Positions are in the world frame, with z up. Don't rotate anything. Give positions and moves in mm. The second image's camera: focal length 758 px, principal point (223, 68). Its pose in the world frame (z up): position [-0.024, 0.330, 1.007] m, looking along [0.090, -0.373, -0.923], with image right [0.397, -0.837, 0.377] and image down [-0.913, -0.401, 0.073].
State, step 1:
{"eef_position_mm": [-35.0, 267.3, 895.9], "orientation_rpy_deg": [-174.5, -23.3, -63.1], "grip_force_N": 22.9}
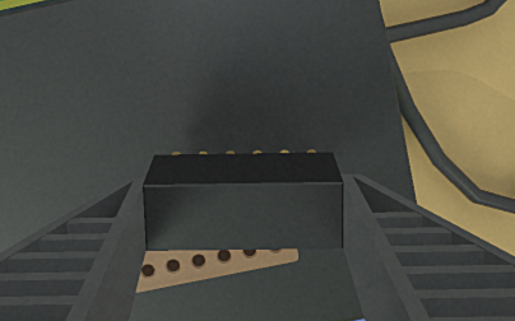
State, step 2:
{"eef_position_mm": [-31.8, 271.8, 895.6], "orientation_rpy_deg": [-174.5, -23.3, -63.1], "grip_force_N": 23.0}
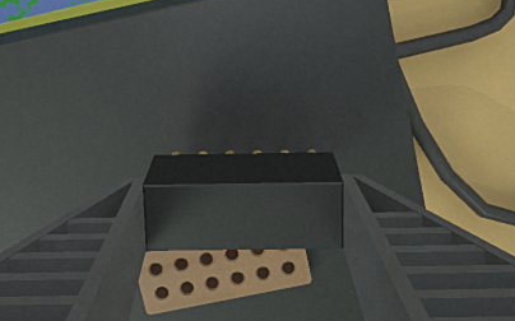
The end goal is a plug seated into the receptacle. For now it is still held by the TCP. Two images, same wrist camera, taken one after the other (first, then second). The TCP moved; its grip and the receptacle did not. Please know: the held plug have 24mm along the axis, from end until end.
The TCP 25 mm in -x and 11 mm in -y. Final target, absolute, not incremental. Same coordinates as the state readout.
[-56.8, 260.8, 895.6]

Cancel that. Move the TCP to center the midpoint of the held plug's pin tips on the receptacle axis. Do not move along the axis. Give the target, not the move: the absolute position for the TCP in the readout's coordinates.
[-51.9, 265.7, 892.1]

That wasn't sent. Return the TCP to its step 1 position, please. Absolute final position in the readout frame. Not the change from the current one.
[-35.0, 267.3, 895.9]
